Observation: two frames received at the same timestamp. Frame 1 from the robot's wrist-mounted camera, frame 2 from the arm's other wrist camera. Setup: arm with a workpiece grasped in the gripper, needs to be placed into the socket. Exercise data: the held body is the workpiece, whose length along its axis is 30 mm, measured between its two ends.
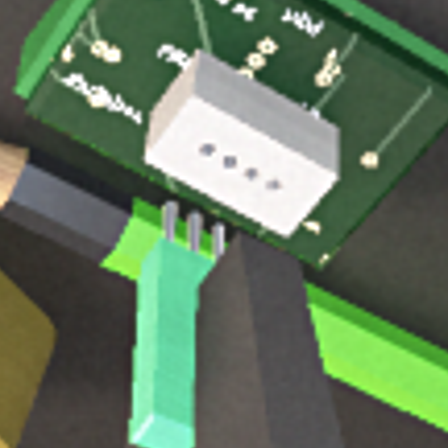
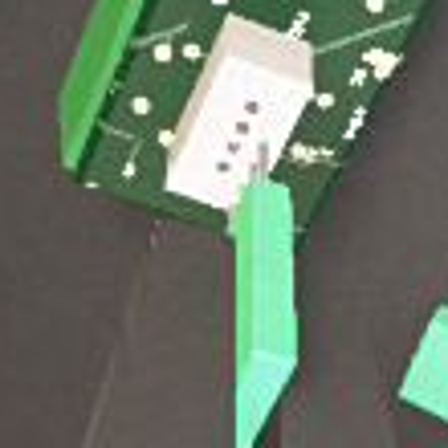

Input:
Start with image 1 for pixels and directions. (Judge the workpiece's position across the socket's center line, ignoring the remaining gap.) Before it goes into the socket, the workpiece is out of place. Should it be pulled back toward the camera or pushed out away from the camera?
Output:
Pushed out
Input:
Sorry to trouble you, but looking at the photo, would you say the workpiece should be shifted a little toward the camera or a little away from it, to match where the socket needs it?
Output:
away
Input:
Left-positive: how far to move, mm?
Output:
-2.7 mm
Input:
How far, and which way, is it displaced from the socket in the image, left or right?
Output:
2.7 mm left
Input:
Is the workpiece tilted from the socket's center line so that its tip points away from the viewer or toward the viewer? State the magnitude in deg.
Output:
Away, 1 degree
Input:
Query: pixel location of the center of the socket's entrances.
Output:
(241, 168)
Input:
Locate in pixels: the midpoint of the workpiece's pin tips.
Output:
(207, 222)
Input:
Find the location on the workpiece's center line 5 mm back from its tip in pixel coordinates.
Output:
(206, 255)
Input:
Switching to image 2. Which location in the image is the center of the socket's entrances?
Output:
(237, 138)
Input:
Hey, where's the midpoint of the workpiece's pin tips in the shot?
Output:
(247, 176)
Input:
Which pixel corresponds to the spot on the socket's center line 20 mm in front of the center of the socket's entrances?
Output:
(232, 257)
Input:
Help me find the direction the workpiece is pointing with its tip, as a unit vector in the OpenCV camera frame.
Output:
[0.00, -0.65, 0.76]
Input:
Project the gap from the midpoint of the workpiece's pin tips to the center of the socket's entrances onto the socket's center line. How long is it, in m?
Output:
0.0111 m
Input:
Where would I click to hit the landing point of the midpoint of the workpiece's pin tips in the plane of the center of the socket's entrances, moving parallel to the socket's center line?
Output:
(249, 114)
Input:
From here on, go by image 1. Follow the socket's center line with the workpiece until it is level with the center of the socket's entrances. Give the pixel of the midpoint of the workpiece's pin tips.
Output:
(214, 153)
